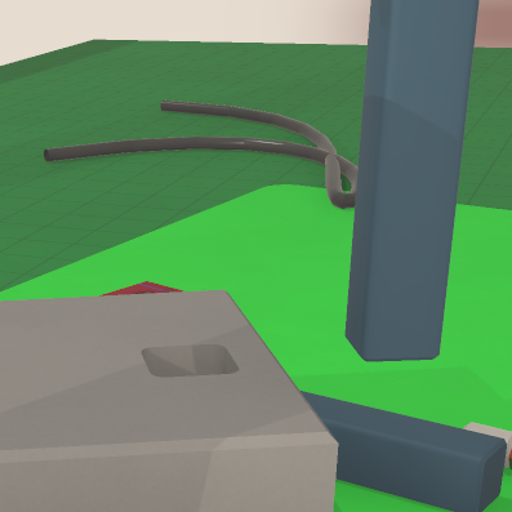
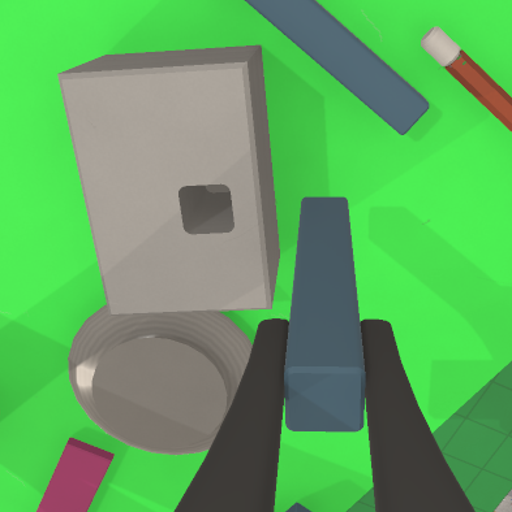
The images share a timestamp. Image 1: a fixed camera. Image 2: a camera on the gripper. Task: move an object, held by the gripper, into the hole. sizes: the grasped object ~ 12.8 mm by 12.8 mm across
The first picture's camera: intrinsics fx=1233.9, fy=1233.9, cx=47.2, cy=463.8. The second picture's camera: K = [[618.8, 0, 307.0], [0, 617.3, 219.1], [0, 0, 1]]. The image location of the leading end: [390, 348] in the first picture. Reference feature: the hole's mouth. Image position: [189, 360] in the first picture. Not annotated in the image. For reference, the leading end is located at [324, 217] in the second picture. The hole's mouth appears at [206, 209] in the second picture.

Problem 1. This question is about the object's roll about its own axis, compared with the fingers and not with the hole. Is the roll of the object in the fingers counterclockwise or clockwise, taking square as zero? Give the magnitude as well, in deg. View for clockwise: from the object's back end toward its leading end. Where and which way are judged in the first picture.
0.0°

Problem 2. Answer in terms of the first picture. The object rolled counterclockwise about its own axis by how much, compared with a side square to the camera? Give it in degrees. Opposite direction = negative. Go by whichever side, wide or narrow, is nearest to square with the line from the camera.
17.3

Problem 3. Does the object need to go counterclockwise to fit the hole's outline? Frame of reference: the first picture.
Yes
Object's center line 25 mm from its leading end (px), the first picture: [405, 197]
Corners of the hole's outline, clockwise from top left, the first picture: [138, 347], [223, 343], [242, 373], [152, 378]
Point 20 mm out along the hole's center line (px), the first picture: [191, 241]
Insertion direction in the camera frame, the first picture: [0.03, 0.91, 0.42]
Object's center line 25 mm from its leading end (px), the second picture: [324, 256]
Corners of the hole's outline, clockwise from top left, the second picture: [177, 186], [229, 183], [235, 232], [184, 234]
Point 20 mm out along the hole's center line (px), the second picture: [192, 238]
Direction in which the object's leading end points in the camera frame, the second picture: [0.03, -0.38, 0.93]
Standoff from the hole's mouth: 1.4 mm
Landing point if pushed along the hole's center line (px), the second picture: [324, 215]
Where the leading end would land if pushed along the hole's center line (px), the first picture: [389, 356]
